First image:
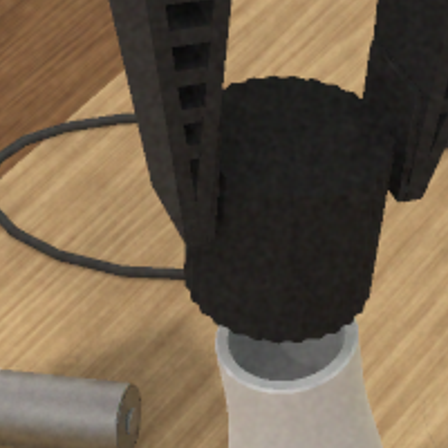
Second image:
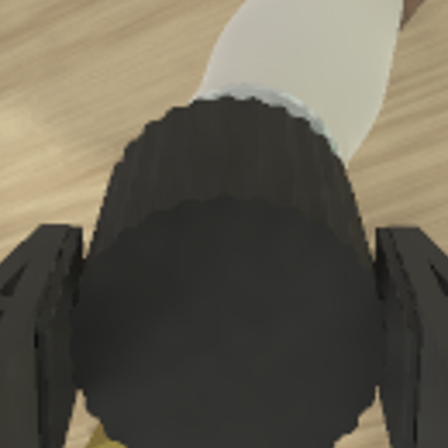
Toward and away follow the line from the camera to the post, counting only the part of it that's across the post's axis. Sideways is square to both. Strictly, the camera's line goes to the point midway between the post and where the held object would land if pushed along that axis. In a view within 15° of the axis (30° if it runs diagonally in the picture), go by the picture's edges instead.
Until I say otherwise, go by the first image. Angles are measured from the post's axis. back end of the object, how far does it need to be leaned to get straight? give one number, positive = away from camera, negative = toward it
-4°
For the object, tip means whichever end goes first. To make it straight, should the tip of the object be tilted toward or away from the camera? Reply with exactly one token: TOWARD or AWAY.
AWAY
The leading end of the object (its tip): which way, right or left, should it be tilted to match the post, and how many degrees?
Right, 11°
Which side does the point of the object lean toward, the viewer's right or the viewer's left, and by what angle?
The viewer's left, 11°
